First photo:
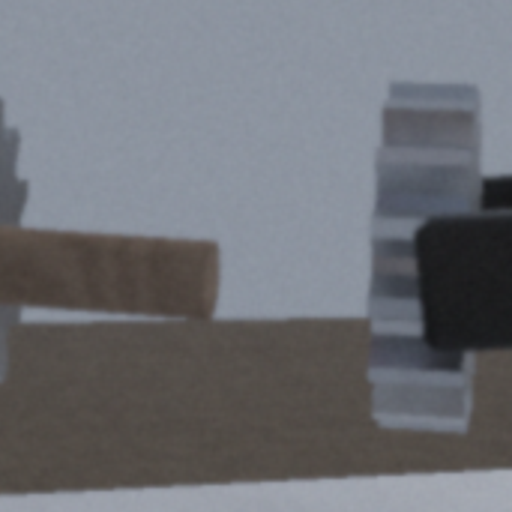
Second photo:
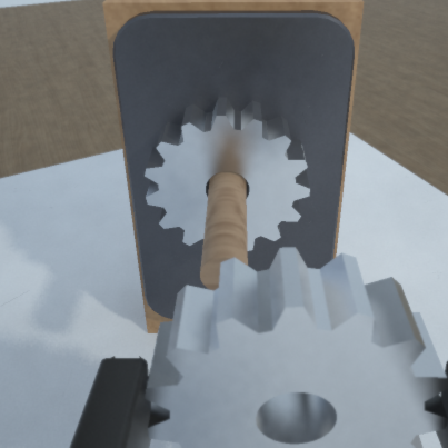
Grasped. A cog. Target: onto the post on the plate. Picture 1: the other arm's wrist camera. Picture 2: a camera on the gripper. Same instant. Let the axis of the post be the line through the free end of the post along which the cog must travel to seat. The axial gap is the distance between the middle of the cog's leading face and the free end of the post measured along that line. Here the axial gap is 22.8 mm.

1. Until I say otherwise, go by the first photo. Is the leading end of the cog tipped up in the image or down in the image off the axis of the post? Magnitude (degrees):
Down, 1°
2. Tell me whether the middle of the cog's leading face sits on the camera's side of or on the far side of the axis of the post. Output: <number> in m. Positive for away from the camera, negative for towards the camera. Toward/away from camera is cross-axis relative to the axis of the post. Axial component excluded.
0.0123
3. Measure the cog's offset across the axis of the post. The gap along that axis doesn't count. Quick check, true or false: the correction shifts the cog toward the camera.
True
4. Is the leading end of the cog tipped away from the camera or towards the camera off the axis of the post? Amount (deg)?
Away, 1°
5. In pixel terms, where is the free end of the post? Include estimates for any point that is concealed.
[212, 280]
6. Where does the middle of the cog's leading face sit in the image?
[387, 252]
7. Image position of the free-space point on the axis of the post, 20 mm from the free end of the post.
[357, 291]
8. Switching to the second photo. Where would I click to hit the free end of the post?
[224, 275]
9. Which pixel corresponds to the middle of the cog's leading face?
[290, 352]
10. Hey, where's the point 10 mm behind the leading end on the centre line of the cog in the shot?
[294, 405]
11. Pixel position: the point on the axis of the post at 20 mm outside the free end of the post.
[220, 353]
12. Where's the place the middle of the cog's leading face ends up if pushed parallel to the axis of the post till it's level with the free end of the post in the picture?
[280, 262]
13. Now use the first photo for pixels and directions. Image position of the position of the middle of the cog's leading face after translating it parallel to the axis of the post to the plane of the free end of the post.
[231, 241]
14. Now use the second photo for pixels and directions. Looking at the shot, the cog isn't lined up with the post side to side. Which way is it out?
Right
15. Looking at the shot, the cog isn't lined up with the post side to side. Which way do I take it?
Left
